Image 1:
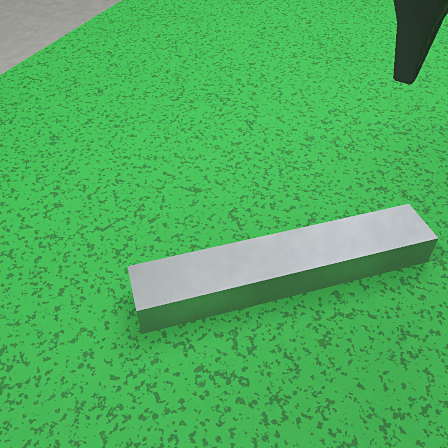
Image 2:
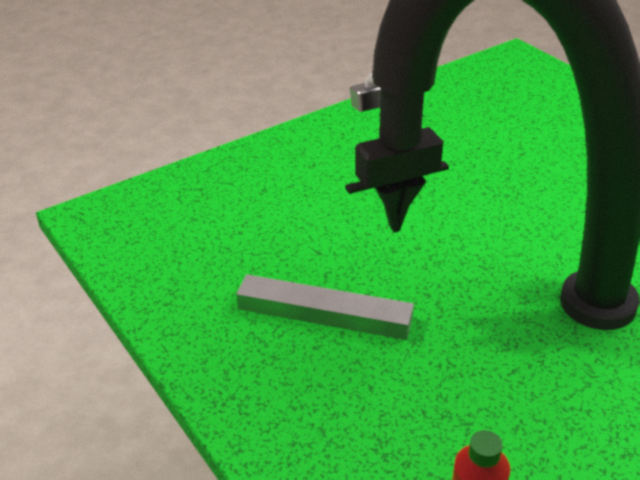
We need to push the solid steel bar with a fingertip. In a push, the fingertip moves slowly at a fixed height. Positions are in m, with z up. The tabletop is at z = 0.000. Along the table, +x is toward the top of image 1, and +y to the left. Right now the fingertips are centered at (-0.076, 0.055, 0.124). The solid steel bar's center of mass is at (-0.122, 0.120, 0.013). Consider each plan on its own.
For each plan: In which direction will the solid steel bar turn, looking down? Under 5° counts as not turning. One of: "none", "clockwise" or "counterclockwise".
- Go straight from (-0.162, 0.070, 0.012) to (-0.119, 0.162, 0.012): clockwise
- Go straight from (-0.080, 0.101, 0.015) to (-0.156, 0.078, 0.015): clockwise
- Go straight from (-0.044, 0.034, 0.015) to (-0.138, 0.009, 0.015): clockwise
